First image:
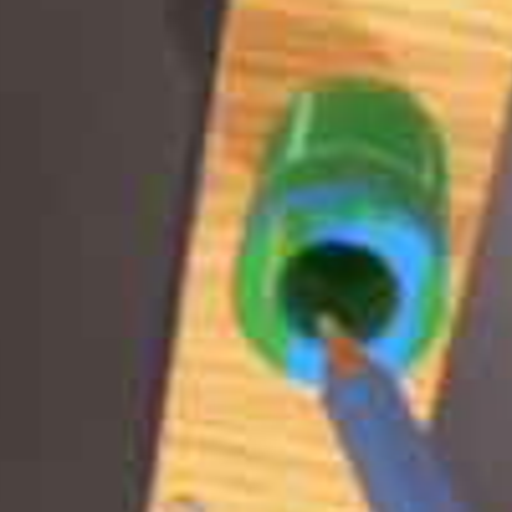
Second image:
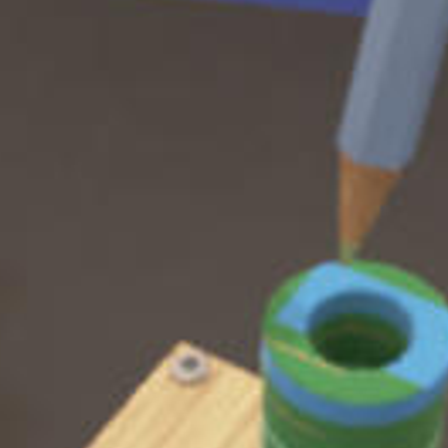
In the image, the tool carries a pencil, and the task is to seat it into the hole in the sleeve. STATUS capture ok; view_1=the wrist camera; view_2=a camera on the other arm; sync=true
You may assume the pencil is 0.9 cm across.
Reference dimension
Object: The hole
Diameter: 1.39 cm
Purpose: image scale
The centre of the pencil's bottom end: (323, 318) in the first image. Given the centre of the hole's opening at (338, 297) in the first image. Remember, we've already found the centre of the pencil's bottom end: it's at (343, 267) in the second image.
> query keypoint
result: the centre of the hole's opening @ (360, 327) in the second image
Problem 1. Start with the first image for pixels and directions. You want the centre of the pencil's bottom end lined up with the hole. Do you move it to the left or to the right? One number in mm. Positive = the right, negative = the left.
1.4
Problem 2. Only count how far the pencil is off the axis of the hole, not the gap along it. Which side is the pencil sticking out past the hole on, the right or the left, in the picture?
left
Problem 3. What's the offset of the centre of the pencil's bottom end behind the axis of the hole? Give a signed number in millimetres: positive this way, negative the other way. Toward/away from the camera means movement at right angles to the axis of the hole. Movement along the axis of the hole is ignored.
-2.5
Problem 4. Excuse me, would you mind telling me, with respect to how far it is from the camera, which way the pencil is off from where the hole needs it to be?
Too near the camera
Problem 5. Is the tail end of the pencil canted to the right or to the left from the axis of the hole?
right
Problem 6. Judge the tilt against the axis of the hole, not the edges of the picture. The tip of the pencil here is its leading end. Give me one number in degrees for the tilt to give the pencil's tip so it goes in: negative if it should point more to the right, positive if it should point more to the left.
-17°
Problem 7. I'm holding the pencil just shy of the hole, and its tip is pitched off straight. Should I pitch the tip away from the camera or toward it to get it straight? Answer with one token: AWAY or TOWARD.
AWAY
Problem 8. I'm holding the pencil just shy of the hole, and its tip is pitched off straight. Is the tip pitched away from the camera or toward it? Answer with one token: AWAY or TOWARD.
TOWARD
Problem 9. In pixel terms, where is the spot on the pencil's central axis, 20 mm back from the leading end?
(370, 418)
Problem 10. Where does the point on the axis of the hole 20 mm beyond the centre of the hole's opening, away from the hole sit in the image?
(329, 377)
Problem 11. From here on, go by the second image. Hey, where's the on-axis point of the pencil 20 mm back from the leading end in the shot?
(382, 120)
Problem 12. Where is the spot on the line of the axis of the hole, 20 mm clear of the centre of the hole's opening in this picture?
(371, 214)
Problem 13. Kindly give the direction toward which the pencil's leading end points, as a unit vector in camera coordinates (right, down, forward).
[-0.16, 0.81, 0.56]
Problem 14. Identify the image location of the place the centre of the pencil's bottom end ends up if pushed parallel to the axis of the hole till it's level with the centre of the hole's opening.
(337, 328)
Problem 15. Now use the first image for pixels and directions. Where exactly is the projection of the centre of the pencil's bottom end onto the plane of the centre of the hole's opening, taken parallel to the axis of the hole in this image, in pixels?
(328, 276)
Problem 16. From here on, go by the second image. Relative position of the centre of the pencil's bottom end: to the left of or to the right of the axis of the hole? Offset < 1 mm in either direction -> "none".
left
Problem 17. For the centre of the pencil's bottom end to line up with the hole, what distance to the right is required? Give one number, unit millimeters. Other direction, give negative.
2.8
